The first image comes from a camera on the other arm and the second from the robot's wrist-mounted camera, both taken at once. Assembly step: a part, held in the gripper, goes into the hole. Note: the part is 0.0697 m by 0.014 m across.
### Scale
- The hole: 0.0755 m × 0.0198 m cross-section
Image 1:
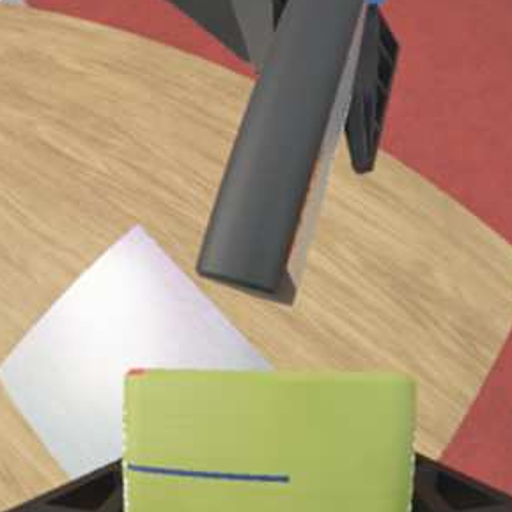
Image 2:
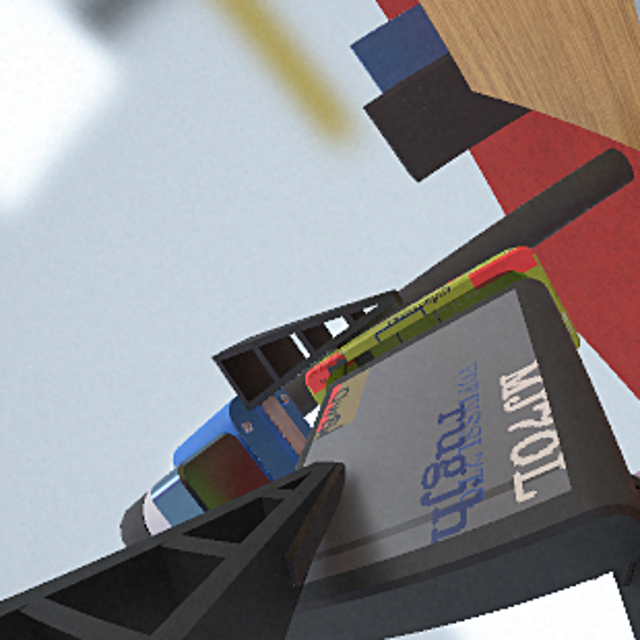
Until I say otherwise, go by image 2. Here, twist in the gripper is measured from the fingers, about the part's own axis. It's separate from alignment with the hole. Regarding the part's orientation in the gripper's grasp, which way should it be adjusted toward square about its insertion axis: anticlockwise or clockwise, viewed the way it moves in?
Clockwise
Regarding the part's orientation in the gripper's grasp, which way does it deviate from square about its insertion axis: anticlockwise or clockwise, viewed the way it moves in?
Anticlockwise
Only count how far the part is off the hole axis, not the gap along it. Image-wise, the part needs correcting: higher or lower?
Lower
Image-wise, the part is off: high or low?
High
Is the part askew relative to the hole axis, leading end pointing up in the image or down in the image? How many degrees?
Up, 17°
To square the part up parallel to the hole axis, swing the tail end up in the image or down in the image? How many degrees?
Up, 17°
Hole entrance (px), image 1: x=260, y=373
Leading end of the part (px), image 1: x=258, y=295
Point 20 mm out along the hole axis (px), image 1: x=262, y=283
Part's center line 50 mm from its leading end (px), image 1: x=313, y=107
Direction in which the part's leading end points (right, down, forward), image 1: [-0.27, 0.96, 0.10]
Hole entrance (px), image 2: x=430, y=349
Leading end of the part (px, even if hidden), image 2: x=433, y=352
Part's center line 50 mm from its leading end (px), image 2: x=421, y=485
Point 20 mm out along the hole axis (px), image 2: x=426, y=363
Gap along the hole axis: 18 mm
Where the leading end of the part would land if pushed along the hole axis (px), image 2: x=436, y=341
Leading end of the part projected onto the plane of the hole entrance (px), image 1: x=256, y=373
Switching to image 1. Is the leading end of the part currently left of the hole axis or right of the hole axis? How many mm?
Left, 1 mm
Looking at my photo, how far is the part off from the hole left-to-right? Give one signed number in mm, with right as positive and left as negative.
-1 mm
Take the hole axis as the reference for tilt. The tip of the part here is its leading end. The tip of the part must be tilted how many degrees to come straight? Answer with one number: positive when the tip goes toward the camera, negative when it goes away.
+10°
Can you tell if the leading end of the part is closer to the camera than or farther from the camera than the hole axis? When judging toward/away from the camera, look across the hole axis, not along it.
Farther
